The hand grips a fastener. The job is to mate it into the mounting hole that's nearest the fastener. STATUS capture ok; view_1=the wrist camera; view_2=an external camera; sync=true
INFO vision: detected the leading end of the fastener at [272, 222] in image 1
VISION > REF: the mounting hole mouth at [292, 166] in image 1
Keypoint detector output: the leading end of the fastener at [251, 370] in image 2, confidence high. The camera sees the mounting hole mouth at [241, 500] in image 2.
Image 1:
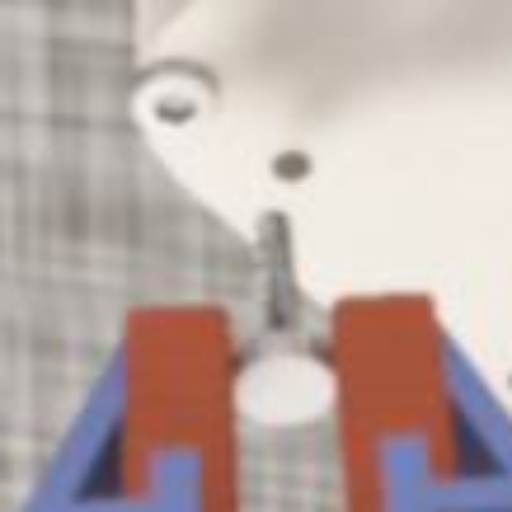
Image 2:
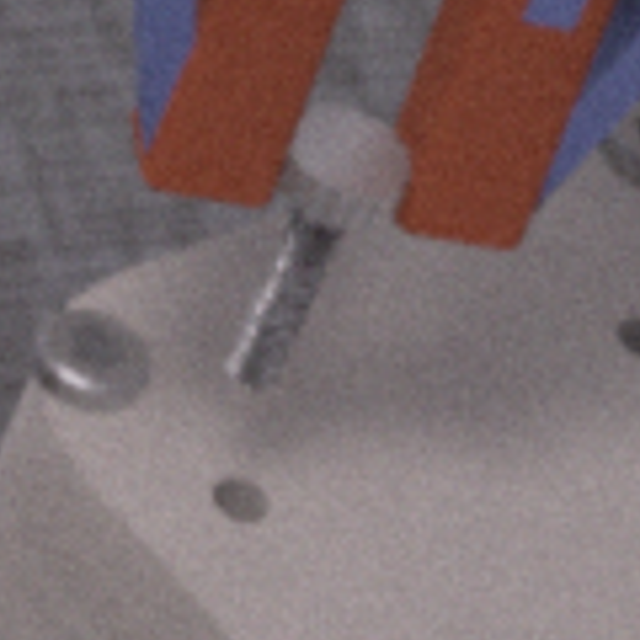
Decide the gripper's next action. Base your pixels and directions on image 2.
Move the fastener 2 mm right and 1 mm toward the camera. Then push it straight in.
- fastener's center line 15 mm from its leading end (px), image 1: [283, 372]
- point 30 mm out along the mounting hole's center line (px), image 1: [312, 466]
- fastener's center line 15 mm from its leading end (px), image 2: [339, 175]
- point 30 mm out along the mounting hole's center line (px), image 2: [411, 109]
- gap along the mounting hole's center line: 8 mm
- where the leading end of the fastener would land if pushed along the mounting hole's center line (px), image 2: [208, 471]
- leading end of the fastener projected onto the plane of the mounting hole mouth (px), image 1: [268, 149]

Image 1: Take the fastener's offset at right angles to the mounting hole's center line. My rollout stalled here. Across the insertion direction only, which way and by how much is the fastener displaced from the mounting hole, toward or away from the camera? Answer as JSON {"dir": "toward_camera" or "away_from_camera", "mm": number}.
{"dir": "toward_camera", "mm": 2}

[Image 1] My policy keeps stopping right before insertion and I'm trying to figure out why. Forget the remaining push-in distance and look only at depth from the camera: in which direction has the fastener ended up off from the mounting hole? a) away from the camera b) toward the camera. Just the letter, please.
b
